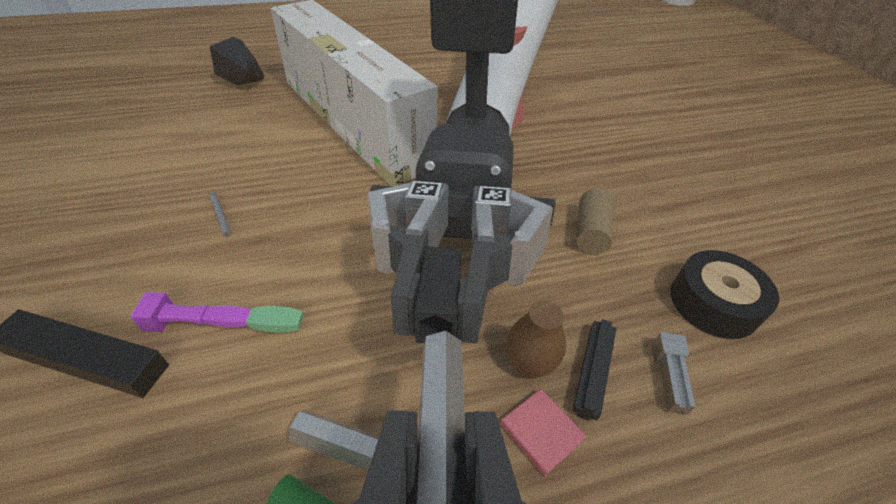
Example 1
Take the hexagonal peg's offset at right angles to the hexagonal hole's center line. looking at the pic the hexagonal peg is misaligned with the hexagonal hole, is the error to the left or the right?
to the right
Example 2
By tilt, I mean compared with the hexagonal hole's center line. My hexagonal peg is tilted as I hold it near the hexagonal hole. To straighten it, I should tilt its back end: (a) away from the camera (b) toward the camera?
a
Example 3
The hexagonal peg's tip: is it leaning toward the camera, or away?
away
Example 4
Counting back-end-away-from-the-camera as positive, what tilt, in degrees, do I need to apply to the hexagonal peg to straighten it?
4.7 degrees
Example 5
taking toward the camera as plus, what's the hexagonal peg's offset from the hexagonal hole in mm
+2.9 mm
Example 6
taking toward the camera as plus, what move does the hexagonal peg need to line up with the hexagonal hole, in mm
-2.9 mm
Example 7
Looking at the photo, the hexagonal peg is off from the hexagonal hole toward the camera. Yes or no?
Yes
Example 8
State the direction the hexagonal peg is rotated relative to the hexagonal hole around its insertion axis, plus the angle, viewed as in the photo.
clockwise, 9.7°
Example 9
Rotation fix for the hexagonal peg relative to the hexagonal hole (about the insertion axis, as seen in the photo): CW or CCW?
CCW
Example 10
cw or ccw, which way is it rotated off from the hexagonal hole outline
cw
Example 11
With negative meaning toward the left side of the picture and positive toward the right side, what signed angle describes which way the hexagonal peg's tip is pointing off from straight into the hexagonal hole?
-3.5°
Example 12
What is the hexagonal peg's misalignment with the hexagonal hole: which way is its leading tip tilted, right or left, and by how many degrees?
Left, 3.5 degrees
